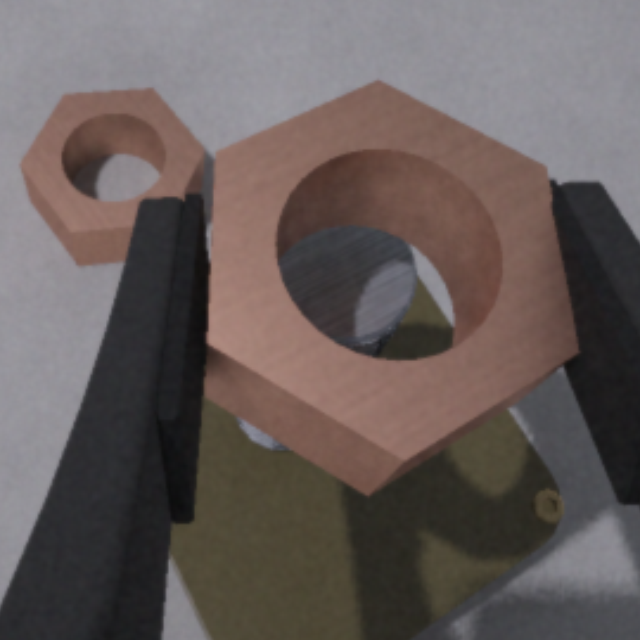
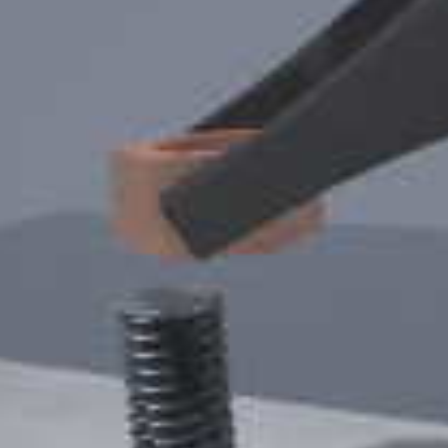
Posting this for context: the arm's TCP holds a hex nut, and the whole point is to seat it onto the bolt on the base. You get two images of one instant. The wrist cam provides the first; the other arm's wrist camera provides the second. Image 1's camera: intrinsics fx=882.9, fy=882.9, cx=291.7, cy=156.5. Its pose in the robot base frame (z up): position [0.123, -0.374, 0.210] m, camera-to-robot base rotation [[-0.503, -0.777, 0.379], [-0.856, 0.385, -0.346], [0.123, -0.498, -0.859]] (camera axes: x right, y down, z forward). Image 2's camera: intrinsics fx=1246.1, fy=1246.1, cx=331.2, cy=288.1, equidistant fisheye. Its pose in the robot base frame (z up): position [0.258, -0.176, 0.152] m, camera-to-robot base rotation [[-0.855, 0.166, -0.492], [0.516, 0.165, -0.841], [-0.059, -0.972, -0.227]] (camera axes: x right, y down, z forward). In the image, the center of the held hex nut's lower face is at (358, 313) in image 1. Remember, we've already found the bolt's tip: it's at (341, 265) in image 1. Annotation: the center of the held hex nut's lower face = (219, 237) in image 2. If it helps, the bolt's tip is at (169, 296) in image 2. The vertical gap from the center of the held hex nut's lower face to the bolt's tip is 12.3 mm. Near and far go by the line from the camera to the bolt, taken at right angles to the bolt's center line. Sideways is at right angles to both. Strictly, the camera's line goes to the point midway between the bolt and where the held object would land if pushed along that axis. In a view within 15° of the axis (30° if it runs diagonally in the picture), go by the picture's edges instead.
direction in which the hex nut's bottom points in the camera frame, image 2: [0.06, 0.97, 0.25]

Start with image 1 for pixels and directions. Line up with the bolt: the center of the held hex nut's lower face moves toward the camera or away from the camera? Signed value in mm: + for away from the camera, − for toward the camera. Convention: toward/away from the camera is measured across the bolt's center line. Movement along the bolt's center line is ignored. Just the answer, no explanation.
10.7

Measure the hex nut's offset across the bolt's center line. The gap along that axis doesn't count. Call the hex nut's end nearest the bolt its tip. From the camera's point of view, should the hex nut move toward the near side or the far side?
Toward the far side.
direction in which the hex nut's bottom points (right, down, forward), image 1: [-0.10, 0.50, 0.86]
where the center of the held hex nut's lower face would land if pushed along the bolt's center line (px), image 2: (224, 293)
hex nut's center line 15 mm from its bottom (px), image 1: (380, 267)
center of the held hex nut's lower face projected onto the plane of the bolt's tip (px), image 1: (342, 343)
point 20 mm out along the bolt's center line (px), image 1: (368, 203)

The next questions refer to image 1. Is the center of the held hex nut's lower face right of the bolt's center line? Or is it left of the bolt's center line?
right

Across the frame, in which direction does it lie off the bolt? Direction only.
right
